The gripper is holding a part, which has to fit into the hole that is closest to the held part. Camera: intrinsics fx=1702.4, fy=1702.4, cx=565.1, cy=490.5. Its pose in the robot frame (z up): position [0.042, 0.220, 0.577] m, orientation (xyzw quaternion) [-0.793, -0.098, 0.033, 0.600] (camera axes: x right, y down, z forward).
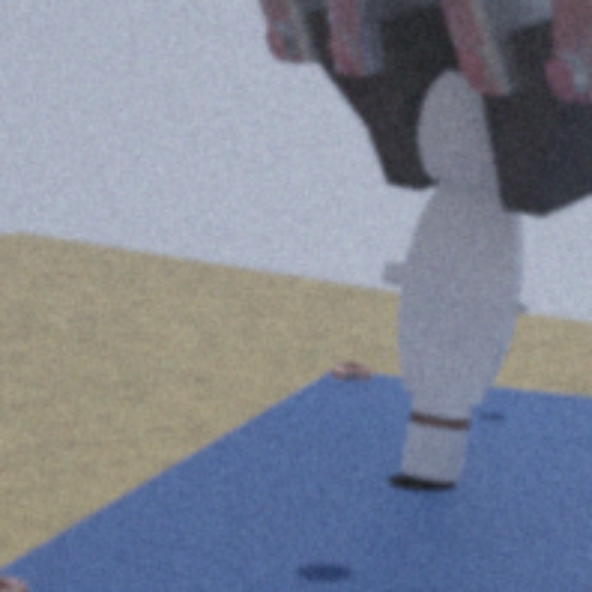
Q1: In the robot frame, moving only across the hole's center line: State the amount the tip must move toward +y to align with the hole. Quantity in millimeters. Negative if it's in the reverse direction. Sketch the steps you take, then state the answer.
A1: Move to the right ≈ -1.0 mm, along [0.97, 0.26, 0.00]
Move further from the camera ≈ -0.6 mm, along [-0.26, 0.97, 0.00]
y: -1.0 × 0.26 + -0.6 × 0.97 = -0.8 mm
Answer: -0.8
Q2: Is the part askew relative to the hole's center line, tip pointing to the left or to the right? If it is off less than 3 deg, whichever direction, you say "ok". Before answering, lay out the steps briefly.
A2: Tip at (430, 475)
30 mm back along its center line: (470, 236)
If it were straight, that would be at (441, 235)
The difference has a component of 29.1 px to the right
At about 8.27 px/mm, that's 29.1 / 8.27 = 3.5 mm
Its top leans asin(3.5 / 30) = 7° that way, so its tip points to the left
Answer: Left
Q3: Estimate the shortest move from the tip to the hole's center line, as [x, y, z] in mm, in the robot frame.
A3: [-0.9, -0.9, 0.0]
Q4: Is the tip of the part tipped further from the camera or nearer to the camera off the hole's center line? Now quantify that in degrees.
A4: 8 deg nearer
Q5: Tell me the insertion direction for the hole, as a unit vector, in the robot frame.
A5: [0.00, 0.00, -1.00]
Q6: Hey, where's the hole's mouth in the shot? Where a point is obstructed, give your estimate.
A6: (422, 482)
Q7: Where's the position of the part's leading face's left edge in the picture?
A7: (401, 470)
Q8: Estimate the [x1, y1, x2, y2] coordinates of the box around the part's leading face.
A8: [401, 469, 459, 481]
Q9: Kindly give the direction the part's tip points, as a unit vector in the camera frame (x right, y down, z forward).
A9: [-0.17, 0.98, 0.13]
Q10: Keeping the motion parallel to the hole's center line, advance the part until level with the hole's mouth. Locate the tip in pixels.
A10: (430, 481)
